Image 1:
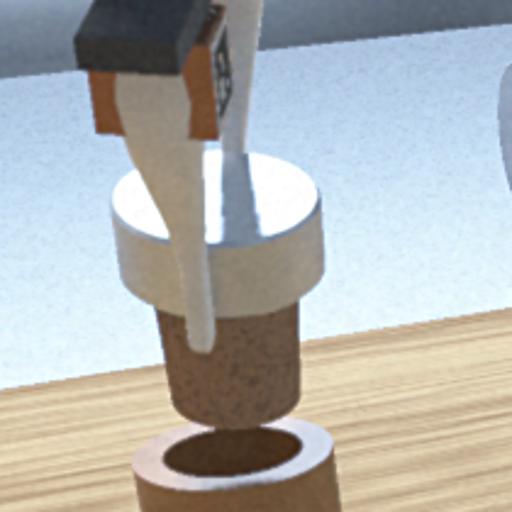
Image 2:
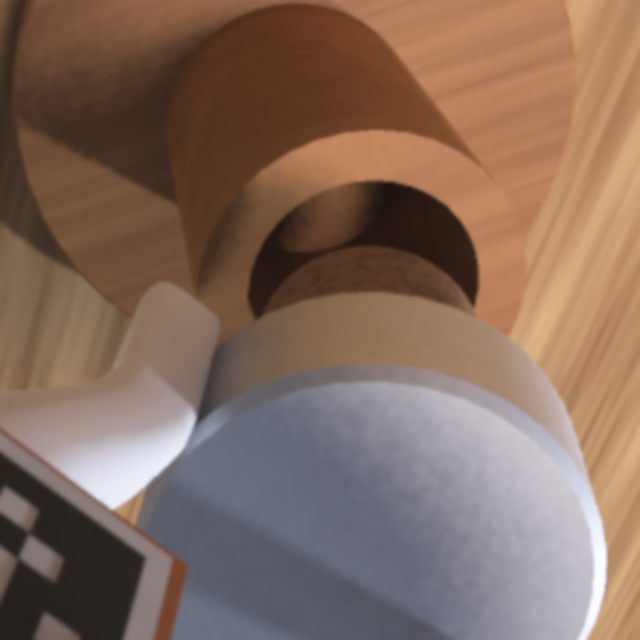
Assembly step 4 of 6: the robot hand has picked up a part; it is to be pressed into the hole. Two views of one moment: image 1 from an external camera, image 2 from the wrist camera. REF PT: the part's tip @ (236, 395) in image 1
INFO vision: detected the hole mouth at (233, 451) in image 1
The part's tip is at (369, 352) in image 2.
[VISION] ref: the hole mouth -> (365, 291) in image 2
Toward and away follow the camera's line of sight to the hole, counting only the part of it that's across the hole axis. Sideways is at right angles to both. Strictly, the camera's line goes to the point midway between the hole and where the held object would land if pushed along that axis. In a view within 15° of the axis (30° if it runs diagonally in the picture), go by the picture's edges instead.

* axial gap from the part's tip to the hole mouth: 12 mm
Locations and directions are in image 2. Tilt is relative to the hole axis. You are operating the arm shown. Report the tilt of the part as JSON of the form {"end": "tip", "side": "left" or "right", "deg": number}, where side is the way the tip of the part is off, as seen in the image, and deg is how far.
{"end": "tip", "side": "right", "deg": 9}
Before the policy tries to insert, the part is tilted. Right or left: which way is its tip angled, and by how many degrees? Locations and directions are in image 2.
Right, 9 degrees
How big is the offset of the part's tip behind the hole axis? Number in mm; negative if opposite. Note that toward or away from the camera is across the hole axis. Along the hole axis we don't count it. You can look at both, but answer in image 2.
1
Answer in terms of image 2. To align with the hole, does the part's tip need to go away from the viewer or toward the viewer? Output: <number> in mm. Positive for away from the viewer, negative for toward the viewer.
-1
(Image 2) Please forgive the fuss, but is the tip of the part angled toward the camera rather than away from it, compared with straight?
No
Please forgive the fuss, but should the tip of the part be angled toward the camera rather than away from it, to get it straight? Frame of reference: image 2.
Yes
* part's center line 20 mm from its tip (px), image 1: (227, 307)
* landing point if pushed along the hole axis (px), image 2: (349, 304)
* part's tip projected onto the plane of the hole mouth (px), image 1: (245, 451)
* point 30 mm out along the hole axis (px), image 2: (423, 422)
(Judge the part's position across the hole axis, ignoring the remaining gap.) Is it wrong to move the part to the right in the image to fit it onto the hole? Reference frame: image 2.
No
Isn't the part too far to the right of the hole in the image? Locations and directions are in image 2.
No
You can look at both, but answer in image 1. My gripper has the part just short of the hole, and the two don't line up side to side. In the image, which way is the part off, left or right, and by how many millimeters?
Right, 2 mm
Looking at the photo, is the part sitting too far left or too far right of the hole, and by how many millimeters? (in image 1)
Too far right, 2 mm
